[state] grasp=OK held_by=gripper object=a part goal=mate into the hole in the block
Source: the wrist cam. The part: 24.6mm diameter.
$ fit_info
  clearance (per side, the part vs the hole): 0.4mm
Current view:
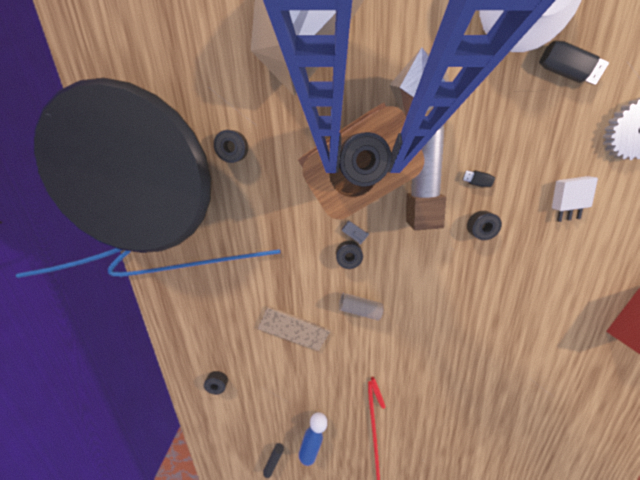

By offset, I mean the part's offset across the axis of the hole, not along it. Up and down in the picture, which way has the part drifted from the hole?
Up

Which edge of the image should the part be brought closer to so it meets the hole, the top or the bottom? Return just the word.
bottom

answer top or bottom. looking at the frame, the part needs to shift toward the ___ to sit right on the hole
bottom

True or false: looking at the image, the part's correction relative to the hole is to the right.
False

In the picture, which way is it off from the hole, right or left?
right

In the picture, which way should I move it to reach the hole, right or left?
left
